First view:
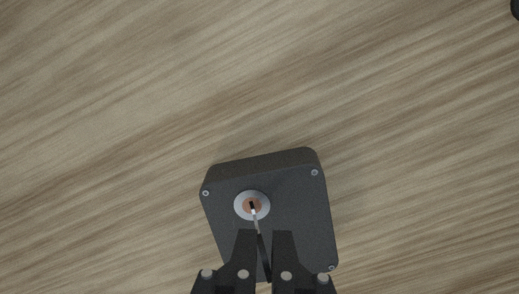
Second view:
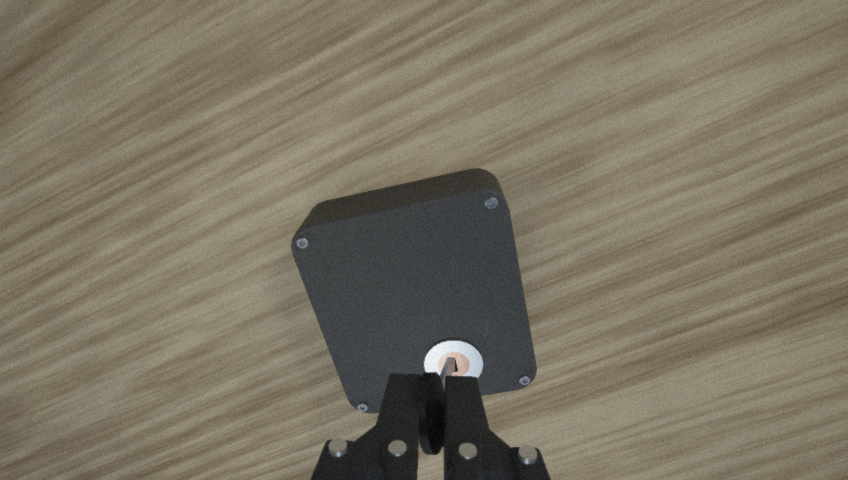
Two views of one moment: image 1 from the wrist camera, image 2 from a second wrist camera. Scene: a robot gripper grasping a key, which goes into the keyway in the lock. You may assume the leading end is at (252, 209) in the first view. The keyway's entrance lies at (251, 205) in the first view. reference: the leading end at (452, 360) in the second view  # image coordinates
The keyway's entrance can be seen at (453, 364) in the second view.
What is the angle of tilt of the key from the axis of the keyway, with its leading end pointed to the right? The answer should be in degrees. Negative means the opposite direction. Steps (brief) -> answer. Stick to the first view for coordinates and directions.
Leading end at (252, 209)
30 mm back along its center line: (262, 251)
If it were straight, that would be at (250, 244)
The difference has a component of 13.4 px to the right
At about 1.95 px/mm, that's 13.4 / 1.95 = 6.9 mm
Its back end leans asin(6.9 / 30) = 13° that way, so its leading end points to the left
Answer: -13
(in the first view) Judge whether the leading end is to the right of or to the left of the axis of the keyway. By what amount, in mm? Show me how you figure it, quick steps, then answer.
Leading end at (252, 209), keyway at (251, 205)
Gap along the axis ≈ 0.5 mm
Pushed straight in, it lands at (252, 208)
Its miss has a component of 1.2 px to the right
Scale that way ≈ 1.67 px/mm
Offset = 1.2 / 1.67 = 0.7 mm
Answer: Right, 0.7 mm
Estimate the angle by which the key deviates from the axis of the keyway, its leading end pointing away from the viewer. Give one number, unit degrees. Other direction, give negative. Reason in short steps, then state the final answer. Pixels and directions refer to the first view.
Leading end at (252, 209)
30 mm back along its center line: (262, 251)
If it were straight, that would be at (250, 244)
The difference has a component of 7.2 px away from the viewer
At about 1.52 px/mm, that's 7.2 / 1.52 = 4.7 mm
Its back end leans asin(4.7 / 30) = 9° that way, so its leading end points toward the viewer
Answer: -9
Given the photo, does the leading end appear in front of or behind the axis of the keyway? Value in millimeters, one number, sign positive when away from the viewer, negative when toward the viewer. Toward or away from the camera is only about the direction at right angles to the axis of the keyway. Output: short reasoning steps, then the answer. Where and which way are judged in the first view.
The first view: leading end at (252, 209), keyway at (251, 205)
The second view: leading end at (452, 360), keyway at (453, 364)
Let g be the gap along the axis, d the offset away from the first view's camera, and s the offset to the right in the first view
s ≈ 0.7 mm
In the first view it looks 2.1 mm out along the axis: 0.58 g + 0.82 d = 2.1
In the second view it looks -1.5 mm out along the axis: 0.62 g - 0.78 d - 0.11 s = -1.5
Solving: g = 0.5 mm, d = 2.2 mm
Answer: 2.2
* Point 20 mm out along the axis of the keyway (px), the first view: (250, 227)
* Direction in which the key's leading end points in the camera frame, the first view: [-0.19, -0.55, 0.81]
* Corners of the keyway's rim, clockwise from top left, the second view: (448, 358), (455, 357), (458, 371), (452, 372)
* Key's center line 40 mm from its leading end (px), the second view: (427, 423)
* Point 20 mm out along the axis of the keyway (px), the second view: (455, 402)
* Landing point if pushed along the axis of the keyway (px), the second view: (452, 360)
